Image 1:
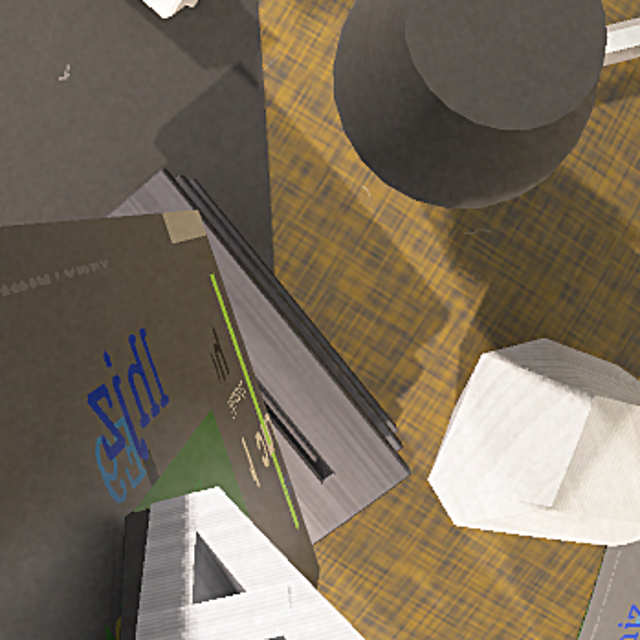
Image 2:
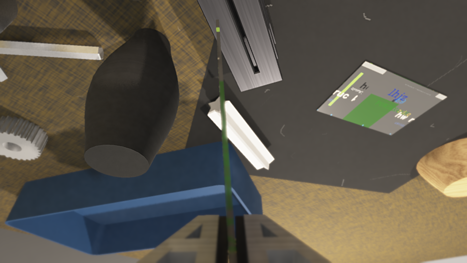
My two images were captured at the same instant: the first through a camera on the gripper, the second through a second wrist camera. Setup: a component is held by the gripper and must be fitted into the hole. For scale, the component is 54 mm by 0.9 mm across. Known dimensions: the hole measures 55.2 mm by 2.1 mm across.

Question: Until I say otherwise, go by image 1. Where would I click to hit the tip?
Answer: (259, 397)

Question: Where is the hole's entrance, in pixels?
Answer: (237, 366)

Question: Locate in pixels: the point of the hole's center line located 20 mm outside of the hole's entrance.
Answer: (223, 387)

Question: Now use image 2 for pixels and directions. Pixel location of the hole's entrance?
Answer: (239, 27)

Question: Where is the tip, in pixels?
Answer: (220, 90)

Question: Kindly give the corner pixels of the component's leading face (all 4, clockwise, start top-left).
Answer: (215, 23), (219, 23), (223, 134), (221, 134)

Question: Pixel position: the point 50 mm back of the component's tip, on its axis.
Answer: (229, 226)

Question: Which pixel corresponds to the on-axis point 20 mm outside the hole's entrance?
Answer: (241, 54)

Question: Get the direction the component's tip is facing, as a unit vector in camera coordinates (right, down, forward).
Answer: [-0.07, -0.77, 0.64]

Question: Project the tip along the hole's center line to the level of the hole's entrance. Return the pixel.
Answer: (221, 28)

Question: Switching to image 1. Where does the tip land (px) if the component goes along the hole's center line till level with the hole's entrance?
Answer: (278, 352)

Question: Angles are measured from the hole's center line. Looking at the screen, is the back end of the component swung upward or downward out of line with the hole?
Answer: downward

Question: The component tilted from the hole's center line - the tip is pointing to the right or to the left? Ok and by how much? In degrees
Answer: Right, 3°

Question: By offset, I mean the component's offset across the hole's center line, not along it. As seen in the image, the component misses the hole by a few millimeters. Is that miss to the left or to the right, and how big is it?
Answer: To the right, 7.7 mm

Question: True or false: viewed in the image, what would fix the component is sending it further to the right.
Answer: False

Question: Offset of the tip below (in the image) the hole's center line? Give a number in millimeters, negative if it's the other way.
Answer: -2.9

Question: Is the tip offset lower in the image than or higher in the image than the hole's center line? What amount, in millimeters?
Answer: Higher, 2.9 mm

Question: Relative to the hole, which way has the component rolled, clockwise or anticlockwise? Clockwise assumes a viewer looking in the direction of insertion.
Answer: Clockwise

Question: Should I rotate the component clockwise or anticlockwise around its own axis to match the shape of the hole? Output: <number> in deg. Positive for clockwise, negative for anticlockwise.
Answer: -20

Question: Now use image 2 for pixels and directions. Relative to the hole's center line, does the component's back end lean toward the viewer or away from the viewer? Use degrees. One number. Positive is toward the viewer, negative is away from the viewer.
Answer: 1

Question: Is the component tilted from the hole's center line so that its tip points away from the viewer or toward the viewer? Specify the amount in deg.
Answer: Away, 1°

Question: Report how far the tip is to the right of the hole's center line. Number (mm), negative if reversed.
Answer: -8.2
